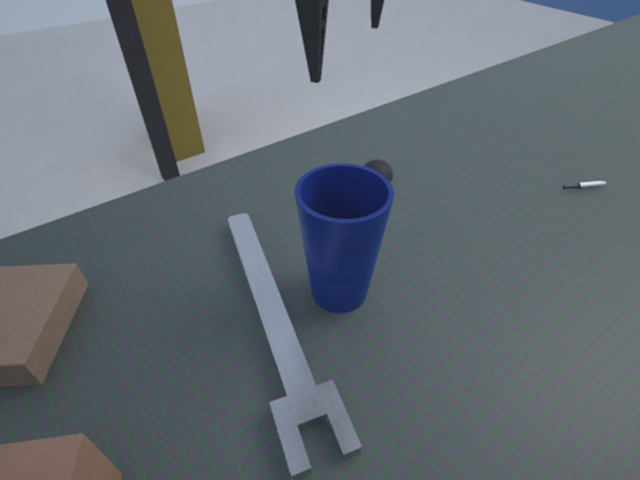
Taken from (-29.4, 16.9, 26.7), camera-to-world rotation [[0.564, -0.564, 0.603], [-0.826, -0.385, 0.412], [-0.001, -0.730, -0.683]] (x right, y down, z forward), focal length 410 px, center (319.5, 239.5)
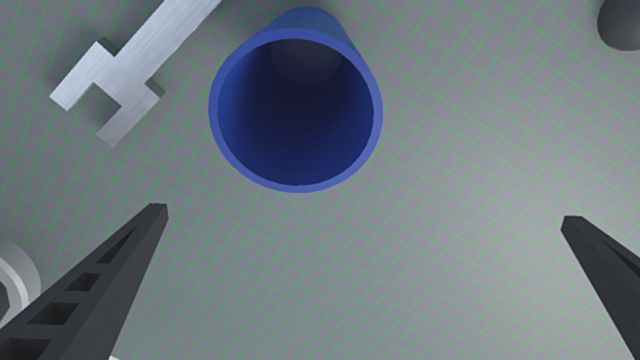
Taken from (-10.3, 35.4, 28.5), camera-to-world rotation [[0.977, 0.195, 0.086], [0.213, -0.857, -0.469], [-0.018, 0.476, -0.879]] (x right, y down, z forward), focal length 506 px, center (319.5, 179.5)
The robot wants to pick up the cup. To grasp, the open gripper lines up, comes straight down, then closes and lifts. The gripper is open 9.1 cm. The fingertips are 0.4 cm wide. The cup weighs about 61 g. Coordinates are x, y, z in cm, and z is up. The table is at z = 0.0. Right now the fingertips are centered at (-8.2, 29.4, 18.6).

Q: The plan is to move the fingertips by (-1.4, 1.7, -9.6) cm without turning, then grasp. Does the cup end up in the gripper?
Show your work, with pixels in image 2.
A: Open fingertips: (205, 34) and (445, 41)
Their height above the table: 9.1 cm
Way in: clear.
The fingers overlap it by 1.4 cm from their tips.
They only catch its edge, so the first finger pushes it aside.
Answer: No

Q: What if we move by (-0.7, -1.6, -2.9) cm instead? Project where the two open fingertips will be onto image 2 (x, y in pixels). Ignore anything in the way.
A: (169, 198) and (478, 207)

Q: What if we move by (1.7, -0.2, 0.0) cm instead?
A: (238, 230) and (625, 241)

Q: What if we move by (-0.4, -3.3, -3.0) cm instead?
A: (173, 244) and (465, 253)

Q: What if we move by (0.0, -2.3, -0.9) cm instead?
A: (171, 264) and (510, 274)

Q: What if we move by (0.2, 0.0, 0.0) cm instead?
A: (175, 212) and (569, 224)

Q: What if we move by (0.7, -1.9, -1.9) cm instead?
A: (208, 236) and (529, 246)
